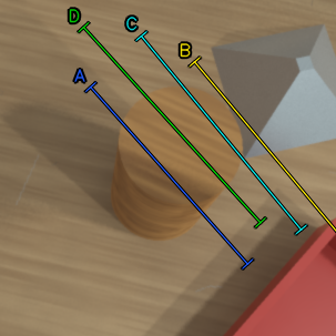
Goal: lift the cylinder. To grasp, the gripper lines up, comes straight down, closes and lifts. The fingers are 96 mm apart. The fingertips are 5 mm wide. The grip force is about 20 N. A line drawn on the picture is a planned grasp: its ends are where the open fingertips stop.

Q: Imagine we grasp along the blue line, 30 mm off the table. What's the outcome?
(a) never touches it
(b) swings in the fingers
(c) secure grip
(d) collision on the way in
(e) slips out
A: c
